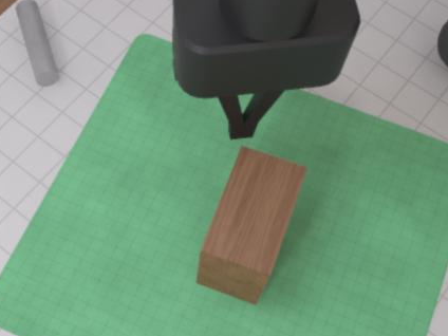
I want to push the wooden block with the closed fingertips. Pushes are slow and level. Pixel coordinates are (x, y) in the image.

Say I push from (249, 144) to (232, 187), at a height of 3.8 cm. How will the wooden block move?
It slides, and turns counterclockwise by about 10° (seen from above).
